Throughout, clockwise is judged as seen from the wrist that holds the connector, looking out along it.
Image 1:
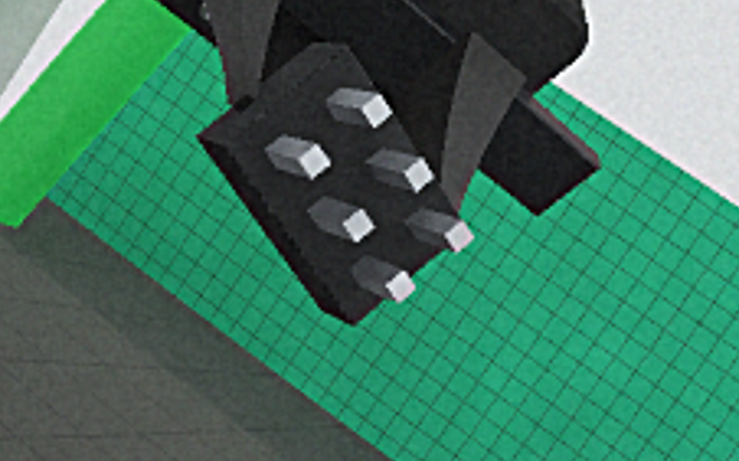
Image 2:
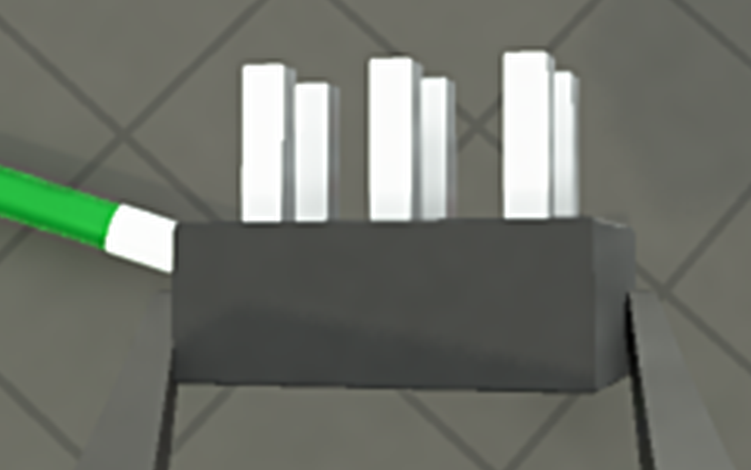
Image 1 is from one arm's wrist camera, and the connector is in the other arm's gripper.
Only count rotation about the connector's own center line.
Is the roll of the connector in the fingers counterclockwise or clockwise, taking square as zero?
Counterclockwise
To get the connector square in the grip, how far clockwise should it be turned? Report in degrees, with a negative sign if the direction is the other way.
17
